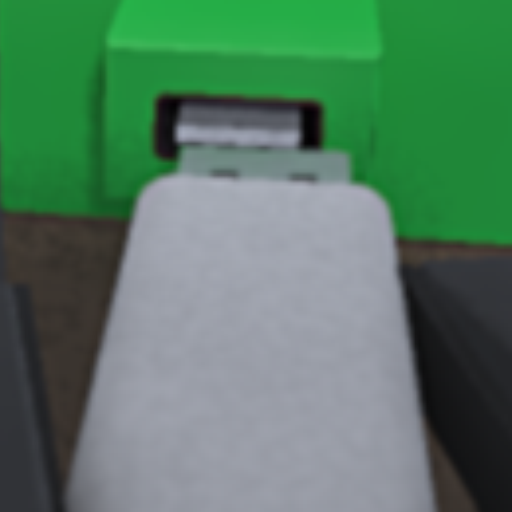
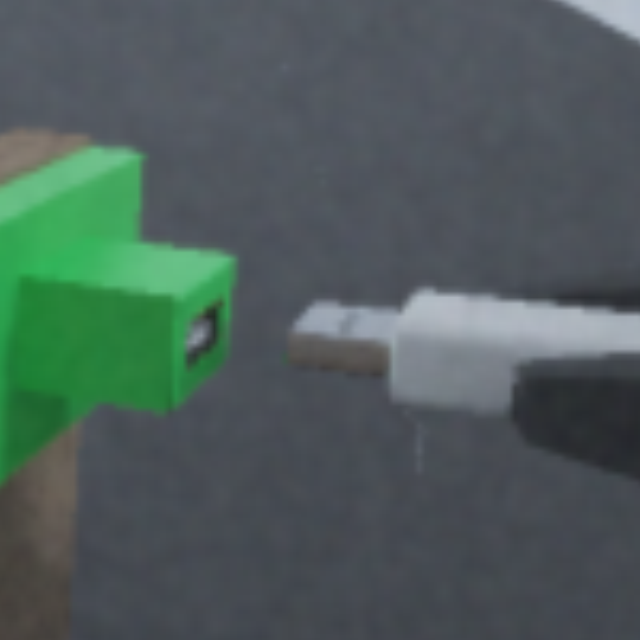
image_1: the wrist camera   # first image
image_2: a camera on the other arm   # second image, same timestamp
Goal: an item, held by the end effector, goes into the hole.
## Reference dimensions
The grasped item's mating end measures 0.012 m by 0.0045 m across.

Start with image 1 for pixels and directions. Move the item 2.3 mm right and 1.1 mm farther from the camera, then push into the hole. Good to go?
No. That move goes the wrong way. Shift the item 2.3 mm left and 1.1 mm farther from the camera. Then slide it straight in.
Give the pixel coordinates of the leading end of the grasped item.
(263, 176)
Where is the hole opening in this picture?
(237, 130)
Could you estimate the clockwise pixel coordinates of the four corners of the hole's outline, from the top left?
(158, 96), (320, 104), (316, 165), (157, 155)
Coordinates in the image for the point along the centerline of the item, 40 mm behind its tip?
(247, 507)
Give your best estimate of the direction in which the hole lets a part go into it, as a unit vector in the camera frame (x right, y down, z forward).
[0.20, -0.37, 0.91]
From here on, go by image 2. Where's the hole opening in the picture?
(204, 332)
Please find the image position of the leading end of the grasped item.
(299, 333)
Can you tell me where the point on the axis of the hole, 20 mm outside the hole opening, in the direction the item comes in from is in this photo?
(371, 357)
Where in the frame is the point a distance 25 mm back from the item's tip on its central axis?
(519, 359)
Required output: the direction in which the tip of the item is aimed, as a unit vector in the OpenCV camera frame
[-0.91, -0.16, 0.37]
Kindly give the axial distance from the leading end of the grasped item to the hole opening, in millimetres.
10.9 mm
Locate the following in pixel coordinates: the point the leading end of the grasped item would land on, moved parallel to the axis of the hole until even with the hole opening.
(210, 320)
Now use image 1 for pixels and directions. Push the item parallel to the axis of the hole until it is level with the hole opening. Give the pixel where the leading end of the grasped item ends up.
(267, 121)
